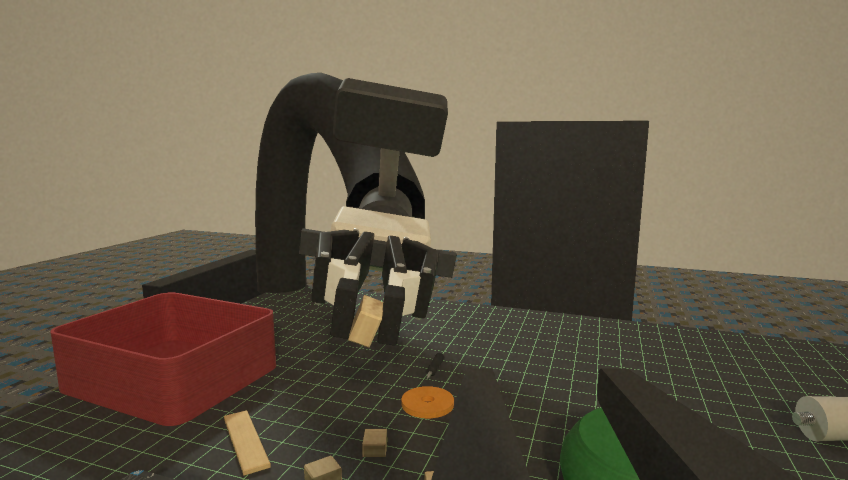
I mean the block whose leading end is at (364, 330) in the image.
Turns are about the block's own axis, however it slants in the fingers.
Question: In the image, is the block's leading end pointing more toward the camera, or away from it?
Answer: toward

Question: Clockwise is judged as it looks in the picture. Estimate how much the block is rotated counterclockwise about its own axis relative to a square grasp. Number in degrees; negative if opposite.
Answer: -13

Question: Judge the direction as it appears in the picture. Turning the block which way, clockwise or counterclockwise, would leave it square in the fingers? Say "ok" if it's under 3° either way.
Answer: counterclockwise

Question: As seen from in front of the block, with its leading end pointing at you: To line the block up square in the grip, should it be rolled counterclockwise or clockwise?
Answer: counterclockwise

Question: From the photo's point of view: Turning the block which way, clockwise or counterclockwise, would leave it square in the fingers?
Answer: counterclockwise
